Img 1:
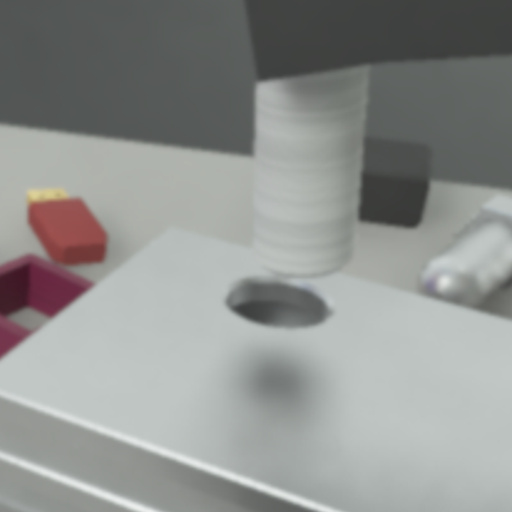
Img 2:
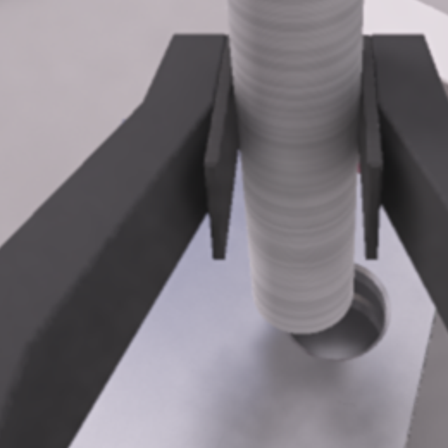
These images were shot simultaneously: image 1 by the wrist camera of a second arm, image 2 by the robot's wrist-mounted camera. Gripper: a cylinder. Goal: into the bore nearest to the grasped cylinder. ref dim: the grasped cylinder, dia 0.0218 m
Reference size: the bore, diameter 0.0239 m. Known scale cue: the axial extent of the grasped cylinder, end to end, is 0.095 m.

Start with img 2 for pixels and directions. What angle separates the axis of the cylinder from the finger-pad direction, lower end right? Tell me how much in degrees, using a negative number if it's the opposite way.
0

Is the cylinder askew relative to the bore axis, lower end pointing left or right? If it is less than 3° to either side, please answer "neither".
neither

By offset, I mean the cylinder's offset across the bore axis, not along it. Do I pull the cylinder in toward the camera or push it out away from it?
Push it out away from the camera, 4 mm.

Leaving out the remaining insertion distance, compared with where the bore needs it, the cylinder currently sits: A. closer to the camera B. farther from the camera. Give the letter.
A

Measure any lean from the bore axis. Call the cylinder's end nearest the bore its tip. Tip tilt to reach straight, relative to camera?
7° away from the camera.

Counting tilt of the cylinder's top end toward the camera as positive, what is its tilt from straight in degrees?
-7°
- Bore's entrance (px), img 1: (278, 301)
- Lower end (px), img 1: (302, 261)
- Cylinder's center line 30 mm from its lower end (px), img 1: (309, 126)
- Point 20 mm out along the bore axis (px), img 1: (292, 220)
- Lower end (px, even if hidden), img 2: (303, 295)
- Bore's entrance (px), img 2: (335, 308)
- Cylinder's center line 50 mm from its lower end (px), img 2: (298, 136)
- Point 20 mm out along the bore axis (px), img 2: (336, 265)
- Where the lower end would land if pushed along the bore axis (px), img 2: (303, 324)
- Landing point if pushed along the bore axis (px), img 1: (292, 318)
